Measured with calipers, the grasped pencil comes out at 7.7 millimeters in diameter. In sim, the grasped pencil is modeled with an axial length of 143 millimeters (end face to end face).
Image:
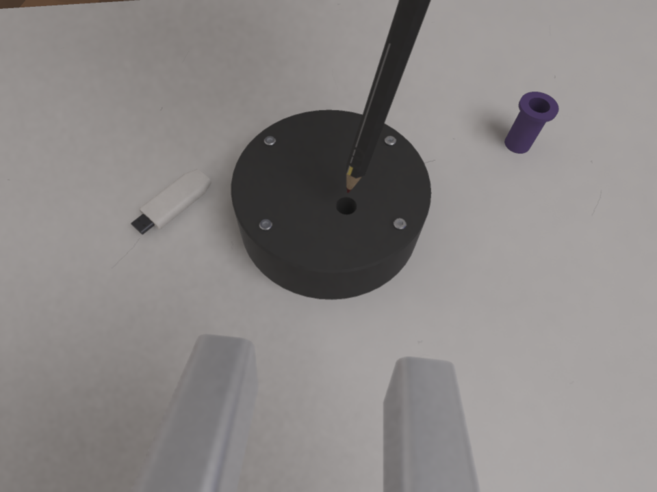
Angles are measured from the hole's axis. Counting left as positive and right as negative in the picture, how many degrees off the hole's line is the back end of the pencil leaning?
-8°
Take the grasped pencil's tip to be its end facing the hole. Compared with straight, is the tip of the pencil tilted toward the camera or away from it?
The tip is tilted 5° toward the camera.
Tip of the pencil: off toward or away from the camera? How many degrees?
Toward, 5°
